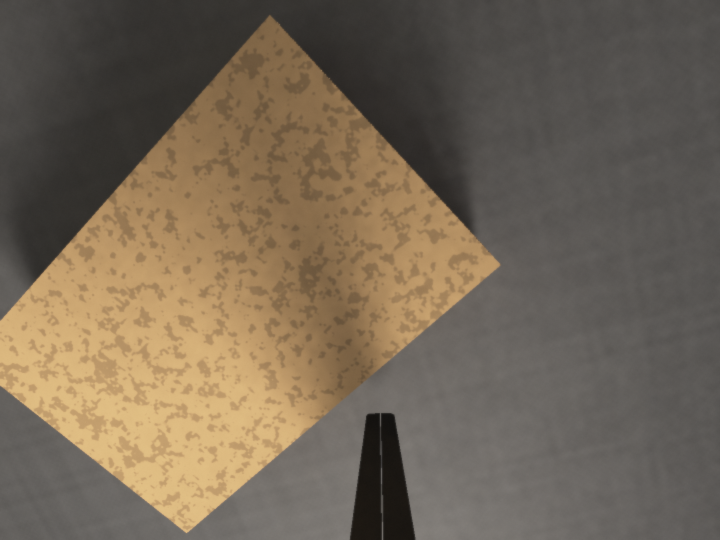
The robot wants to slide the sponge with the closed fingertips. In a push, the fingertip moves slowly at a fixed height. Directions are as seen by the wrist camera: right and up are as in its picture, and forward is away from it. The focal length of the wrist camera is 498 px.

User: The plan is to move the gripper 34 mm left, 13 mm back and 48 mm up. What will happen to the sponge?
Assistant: It slides, and turns counterclockwise by about 20° (seen from above).

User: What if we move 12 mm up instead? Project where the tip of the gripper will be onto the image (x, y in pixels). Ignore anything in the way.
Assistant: [380, 379]

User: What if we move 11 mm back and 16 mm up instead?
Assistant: [382, 371]

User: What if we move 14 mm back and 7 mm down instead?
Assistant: [383, 471]

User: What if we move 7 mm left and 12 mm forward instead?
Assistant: [355, 409]
